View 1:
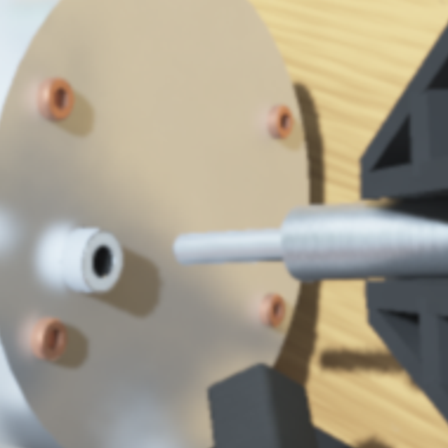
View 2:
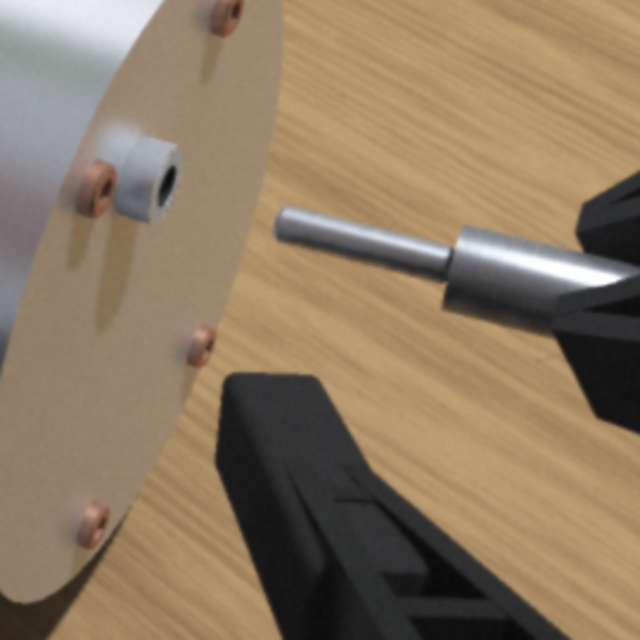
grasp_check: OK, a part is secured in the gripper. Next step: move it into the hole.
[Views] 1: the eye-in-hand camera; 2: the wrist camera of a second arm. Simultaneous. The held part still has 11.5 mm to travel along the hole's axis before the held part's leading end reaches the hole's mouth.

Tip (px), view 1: (180, 249)
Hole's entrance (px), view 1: (102, 261)
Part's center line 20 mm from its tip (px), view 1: (315, 243)
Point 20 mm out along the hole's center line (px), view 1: (224, 272)
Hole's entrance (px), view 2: (166, 186)
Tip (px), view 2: (277, 222)
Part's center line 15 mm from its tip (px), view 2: (422, 259)
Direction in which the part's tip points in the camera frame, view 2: [-0.92, -0.24, 0.32]
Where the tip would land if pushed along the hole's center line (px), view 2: (174, 187)
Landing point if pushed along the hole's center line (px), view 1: (112, 244)
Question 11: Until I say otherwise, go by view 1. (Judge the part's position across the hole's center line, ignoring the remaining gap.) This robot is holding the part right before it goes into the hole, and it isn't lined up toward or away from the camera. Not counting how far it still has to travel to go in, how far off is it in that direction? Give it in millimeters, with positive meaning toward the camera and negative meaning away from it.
-1.9 mm
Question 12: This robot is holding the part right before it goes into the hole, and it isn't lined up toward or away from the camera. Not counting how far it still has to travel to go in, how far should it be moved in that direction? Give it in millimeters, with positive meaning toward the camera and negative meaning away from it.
+1.9 mm
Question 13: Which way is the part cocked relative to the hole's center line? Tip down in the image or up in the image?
Down
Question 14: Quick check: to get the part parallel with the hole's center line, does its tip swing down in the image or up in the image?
Up
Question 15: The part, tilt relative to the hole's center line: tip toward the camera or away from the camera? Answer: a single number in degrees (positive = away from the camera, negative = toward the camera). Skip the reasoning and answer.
1
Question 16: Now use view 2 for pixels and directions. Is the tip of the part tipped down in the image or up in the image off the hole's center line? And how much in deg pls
Down, 4 degrees
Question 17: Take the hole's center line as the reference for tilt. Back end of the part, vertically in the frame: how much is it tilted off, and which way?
4°, up
